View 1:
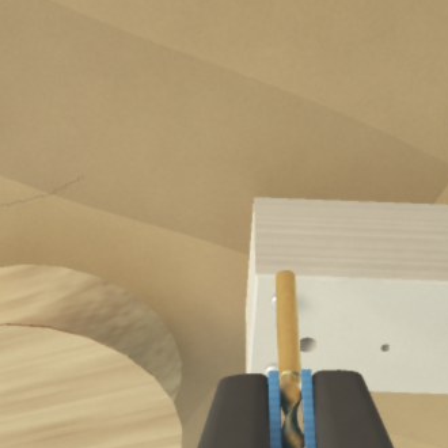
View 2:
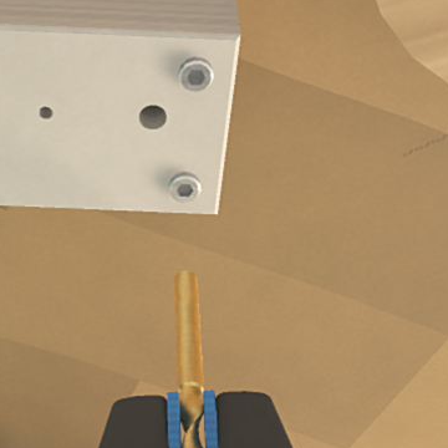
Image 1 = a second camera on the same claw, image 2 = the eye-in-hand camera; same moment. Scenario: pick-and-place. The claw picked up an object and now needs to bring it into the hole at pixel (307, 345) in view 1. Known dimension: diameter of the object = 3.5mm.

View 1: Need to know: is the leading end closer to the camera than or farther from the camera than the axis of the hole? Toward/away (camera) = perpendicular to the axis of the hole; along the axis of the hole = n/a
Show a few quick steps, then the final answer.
View 1: leading end at (285, 276), hole at (307, 345)
View 2: leading end at (185, 278), hole at (152, 117)
Let g be the gap along the axis, d the offset away from view 1's camera, and s the offset to the right in view 1
s ≈ -3.1 mm
In view 1 it looks -11.8 mm out along the axis: 0.69 g + 0.72 d + 0.01 s = -11.8
In view 2 it looks 23.8 mm out along the axis: 0.51 g - 0.86 d + 0.06 s = 23.8
Solving: g = 7.4 mm, d = -23.5 mm
So: Closer

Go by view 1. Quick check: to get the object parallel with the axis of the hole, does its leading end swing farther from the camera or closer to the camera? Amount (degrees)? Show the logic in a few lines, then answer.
If it were straight, the object would be seen about 40° from end-on
It's seen about 40° from end-on
Its tail end leans 40 - 40 = 0°
So: 0°

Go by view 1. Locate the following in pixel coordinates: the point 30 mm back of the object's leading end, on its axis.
(291, 409)

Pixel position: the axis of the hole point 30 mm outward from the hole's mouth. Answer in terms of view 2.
(153, 249)

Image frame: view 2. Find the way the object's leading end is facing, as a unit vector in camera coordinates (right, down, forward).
[0.02, -0.69, 0.72]

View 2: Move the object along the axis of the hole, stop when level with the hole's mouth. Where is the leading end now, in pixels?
(184, 247)

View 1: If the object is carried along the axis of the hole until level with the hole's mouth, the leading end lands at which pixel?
(283, 249)
